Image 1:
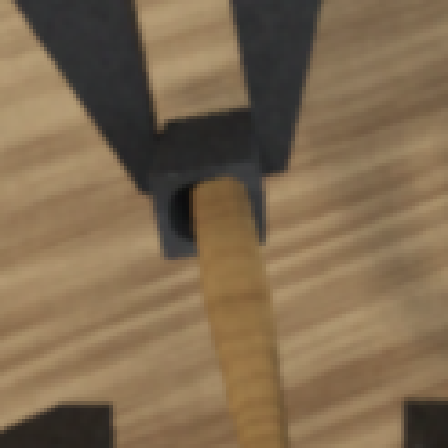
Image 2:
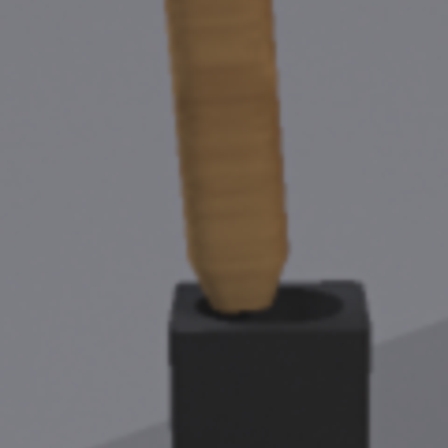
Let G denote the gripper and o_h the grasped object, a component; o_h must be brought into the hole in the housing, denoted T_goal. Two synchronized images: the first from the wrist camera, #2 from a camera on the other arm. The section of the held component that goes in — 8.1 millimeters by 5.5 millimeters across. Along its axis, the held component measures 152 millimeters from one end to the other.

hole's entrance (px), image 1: (207, 211)
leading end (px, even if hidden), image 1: (218, 191)
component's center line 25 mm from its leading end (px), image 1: (225, 232)
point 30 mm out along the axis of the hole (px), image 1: (202, 270)
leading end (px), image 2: (242, 304)
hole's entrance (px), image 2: (269, 304)
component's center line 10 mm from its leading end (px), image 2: (232, 182)
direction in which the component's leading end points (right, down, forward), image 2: [0.08, 0.92, 0.39]
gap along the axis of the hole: 1.1 mm
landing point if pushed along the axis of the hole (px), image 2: (242, 316)
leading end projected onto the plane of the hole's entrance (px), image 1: (218, 189)

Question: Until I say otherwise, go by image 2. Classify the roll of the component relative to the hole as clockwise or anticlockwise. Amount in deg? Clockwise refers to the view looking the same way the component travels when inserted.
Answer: 1 degree anticlockwise

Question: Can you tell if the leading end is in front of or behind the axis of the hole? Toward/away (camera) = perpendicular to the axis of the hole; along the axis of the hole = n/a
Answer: in front

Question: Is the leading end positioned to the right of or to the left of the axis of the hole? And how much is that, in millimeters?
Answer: 2.2 mm left

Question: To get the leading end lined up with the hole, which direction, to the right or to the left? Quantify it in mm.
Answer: 2.2 mm right

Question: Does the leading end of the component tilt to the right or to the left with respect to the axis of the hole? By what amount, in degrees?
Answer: 4 degrees right

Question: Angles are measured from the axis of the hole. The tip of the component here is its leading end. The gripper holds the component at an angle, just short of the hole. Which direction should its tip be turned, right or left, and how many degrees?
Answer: Left, 4 degrees
